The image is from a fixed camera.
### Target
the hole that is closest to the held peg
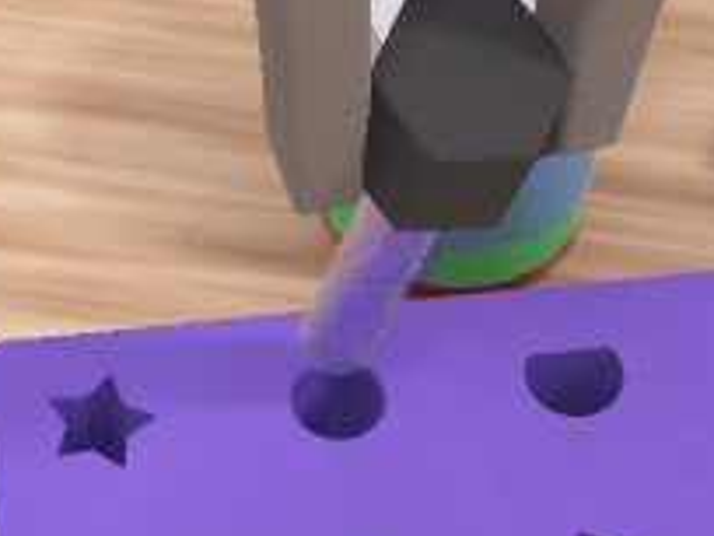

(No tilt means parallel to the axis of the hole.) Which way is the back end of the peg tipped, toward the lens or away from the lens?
Toward the lens

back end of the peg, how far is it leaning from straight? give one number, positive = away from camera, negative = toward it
-10.2°

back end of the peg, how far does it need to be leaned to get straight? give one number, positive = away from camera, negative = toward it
+10.2°

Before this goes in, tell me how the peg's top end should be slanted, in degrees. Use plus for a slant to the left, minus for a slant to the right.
+9.2°

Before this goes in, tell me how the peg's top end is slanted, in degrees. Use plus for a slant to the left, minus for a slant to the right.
-9.2°

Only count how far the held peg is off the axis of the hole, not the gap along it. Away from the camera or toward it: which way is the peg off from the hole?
away

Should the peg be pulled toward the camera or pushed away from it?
pulled

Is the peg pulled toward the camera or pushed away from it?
pushed

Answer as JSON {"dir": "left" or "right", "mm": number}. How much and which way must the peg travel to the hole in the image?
{"dir": "right", "mm": 1.2}

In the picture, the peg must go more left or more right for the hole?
More right
